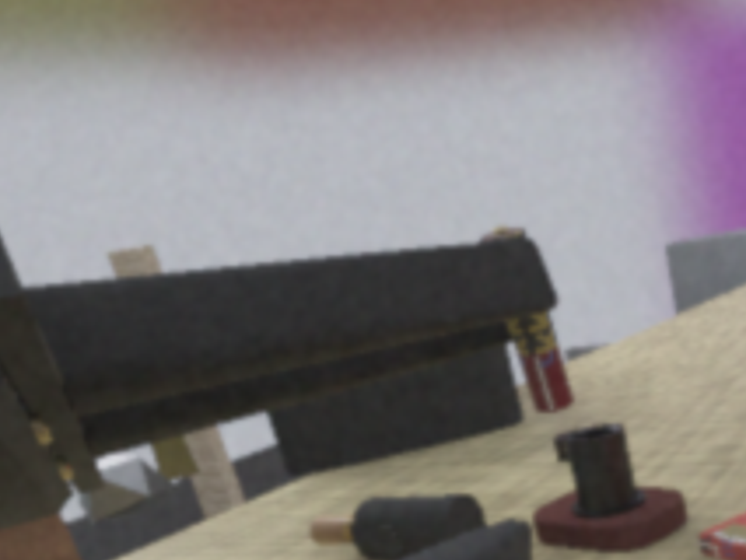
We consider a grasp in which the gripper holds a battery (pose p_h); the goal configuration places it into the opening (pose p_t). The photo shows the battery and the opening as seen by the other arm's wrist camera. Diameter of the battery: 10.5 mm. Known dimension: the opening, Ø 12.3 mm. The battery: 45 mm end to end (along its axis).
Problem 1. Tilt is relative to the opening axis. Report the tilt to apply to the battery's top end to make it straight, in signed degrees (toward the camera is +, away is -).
-11°

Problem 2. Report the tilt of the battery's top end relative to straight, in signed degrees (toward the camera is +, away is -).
+11°

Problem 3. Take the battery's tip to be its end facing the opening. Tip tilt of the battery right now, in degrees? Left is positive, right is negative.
-4°

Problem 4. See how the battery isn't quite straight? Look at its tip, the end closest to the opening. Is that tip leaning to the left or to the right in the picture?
Right

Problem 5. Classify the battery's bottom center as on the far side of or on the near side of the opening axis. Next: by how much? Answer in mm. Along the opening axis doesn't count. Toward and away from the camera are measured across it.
Unclear from this view: probably between 15.0 mm to the near side and 3.0 mm to the far side. I'd look again from closer, or from another side.

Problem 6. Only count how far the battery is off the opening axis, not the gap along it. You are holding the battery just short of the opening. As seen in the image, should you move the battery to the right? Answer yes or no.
Yes

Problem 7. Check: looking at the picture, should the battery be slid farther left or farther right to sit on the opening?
Farther right

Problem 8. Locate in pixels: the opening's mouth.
[594, 432]

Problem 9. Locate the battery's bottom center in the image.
[555, 405]

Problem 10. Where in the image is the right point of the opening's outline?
[617, 427]

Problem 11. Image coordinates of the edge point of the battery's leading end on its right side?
[574, 400]

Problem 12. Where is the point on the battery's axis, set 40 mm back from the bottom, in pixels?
[507, 250]

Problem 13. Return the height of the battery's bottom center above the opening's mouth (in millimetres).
9.4 mm

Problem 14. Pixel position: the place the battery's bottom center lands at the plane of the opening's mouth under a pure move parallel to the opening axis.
[563, 440]
